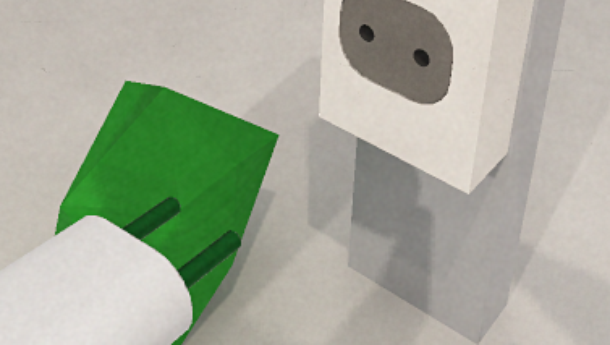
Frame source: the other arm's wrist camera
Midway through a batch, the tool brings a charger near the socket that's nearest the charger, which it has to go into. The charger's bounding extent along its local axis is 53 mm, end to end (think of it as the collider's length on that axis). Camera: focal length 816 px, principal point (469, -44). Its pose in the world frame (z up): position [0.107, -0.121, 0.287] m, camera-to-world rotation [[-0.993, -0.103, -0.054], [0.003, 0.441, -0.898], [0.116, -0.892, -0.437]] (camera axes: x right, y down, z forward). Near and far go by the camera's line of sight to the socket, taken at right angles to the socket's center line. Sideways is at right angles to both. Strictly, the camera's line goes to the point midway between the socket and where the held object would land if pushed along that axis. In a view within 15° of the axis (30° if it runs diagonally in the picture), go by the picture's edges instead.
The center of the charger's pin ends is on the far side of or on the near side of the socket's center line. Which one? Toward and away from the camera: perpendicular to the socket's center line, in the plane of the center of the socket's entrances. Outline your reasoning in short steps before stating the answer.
Tip at (205, 220), socket at (393, 45)
Gap along the axis ≈ 68.6 mm
Pushed straight in, it lands at (388, 82)
Its miss has a component of 25.3 px to the far side
Scale that way ≈ 2.47 px/mm
Offset = 25.3 / 2.47 = 10.2 mm
Final answer: far side
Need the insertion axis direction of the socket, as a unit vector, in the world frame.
[-0.52, -0.85, 0.00]
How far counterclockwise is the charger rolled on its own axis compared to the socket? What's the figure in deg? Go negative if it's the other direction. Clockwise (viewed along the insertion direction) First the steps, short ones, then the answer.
Across its tip, its midline runs from (169, 200) to (242, 241)
Matched to the socket, that would run from (169, 196) to (242, 245)
So it's rolled about 5° counterclockwise
Final answer: 5
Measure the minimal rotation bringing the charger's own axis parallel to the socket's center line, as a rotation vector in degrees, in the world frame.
[0, 0, 1]
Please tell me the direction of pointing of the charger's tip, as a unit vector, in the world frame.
[-0.53, -0.85, 0.00]
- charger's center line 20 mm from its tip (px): (127, 277)
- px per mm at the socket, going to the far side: 2.5
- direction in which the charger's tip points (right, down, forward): [0.52, -0.32, 0.79]
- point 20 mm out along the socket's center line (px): (348, 76)
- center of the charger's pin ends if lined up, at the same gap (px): (205, 176)
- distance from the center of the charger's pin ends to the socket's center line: 12.8 mm
